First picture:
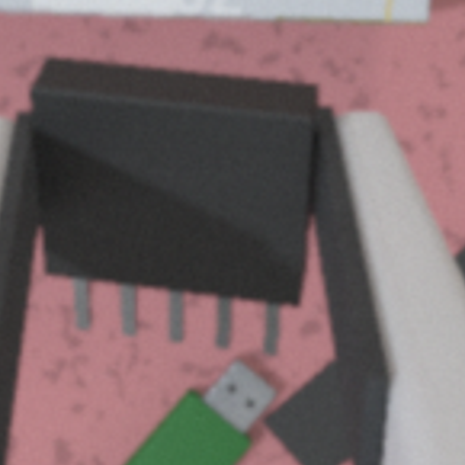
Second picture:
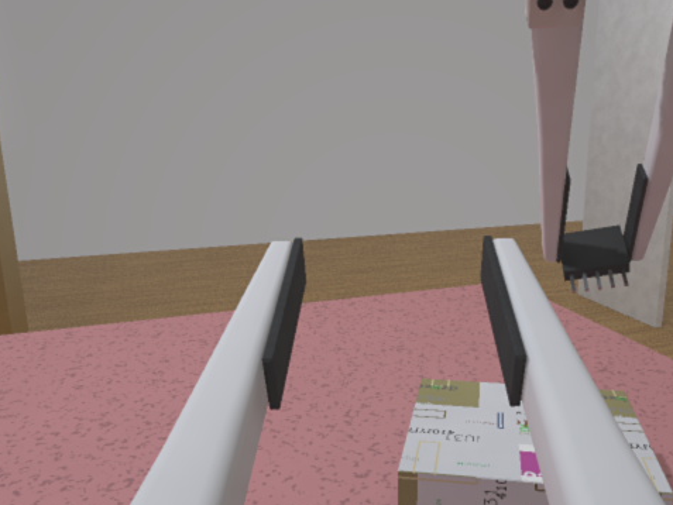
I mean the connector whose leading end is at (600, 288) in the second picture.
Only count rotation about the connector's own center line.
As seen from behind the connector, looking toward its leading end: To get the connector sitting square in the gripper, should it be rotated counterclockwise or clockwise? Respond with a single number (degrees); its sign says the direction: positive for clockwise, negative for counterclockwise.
-12
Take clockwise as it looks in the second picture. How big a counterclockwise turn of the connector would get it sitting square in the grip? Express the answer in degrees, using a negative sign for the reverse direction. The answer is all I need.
-12
